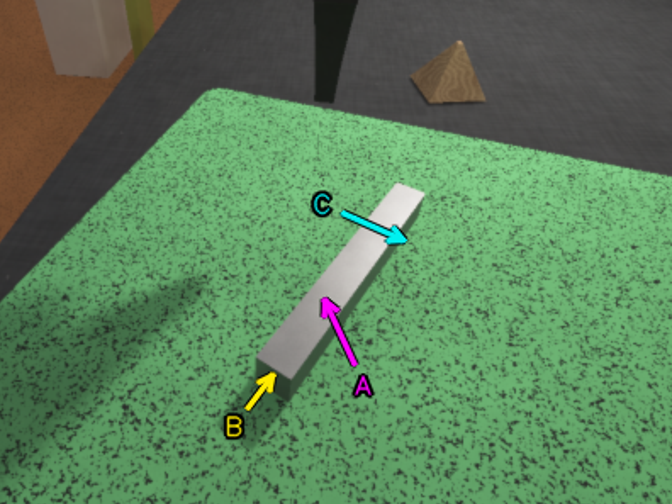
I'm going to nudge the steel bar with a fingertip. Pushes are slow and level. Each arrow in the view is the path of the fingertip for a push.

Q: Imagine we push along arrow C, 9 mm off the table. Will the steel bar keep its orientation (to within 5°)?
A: No
